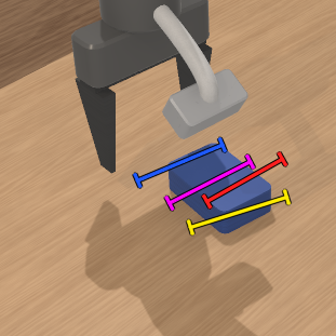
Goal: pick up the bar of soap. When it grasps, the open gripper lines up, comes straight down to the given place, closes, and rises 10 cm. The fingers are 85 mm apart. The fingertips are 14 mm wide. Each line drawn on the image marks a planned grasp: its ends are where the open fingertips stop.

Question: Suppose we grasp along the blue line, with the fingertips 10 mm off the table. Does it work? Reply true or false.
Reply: false
